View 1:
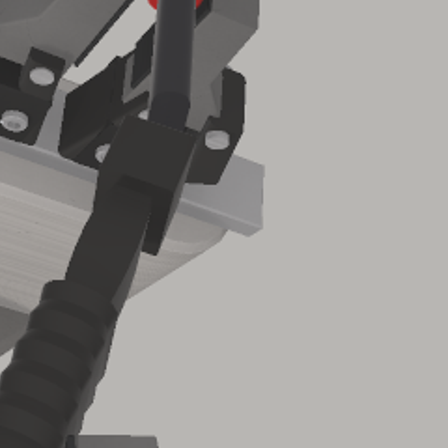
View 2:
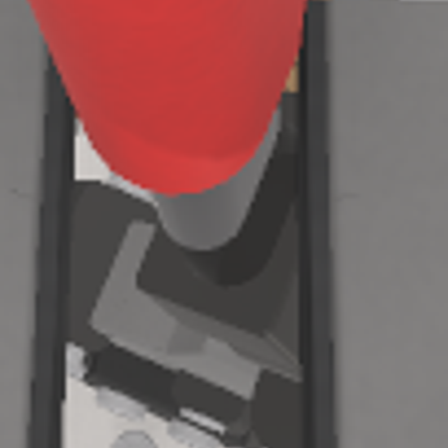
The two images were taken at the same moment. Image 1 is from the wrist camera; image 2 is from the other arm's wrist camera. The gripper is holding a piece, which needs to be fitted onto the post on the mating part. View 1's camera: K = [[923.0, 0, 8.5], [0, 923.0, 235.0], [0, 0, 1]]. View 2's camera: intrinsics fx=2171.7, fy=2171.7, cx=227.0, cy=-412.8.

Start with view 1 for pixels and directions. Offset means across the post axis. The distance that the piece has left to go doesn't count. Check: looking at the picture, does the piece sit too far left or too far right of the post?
Too far left
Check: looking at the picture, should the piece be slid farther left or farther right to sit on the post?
Farther right
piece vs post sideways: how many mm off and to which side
2 mm, left
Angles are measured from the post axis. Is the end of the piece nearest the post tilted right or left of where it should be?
right
